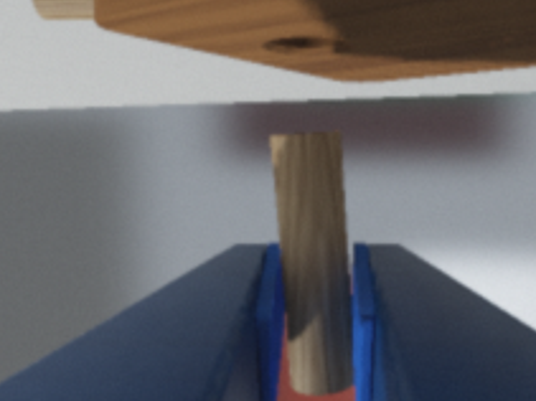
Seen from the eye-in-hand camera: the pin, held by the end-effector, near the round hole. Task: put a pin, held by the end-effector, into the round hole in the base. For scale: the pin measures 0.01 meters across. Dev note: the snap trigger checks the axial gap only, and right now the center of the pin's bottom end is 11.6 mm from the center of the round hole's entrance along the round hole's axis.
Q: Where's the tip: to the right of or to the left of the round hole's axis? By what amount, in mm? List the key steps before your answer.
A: Tip at (305, 133), round hole at (307, 46)
Gap along the axis ≈ 11.6 mm
Pushed straight in, it lands at (305, 48)
Its miss has a component of 2.3 px left
Scale that way ≈ 7.29 px/mm
Offset = 2.3 / 7.29 = 0.3 mm
Final answer: Left, 0.3 mm
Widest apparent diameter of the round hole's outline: 78 px
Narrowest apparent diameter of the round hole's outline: 16 px
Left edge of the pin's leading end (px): (270, 135)
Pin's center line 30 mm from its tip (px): (320, 336)
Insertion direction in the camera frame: [0.00, -0.99, -0.13]
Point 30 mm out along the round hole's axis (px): (308, 263)
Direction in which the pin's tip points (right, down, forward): [-0.07, -0.98, -0.20]
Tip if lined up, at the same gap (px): (308, 133)
